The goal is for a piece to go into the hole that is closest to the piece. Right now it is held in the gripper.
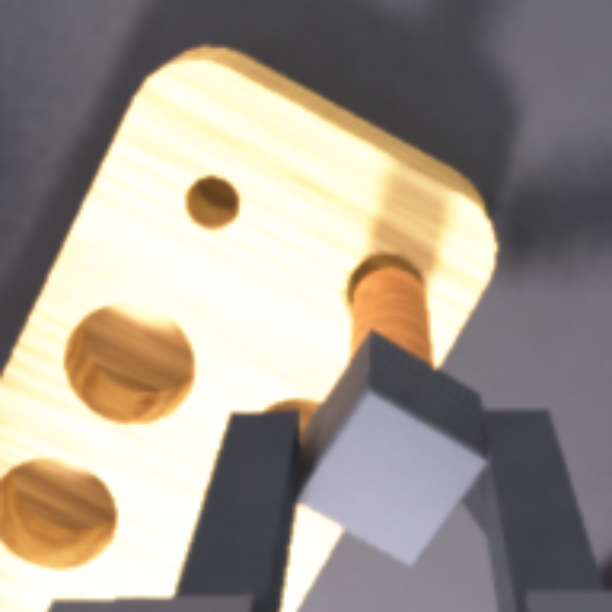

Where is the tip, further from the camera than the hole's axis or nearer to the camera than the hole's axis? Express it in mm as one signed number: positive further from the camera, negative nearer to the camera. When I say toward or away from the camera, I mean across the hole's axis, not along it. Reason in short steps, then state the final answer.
Tip at (390, 304), hole at (385, 292)
Gap along the axis ≈ 5.4 mm
Pushed straight in, it lands at (390, 296)
Its miss has a component of 3.6 px further from the camera
Scale that way ≈ 5.13 px/mm
Offset = 3.6 / 5.13 = 0.7 mm
So: +0.7
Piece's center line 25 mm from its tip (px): (391, 350)
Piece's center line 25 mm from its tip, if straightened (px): (391, 350)
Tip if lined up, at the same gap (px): (385, 301)
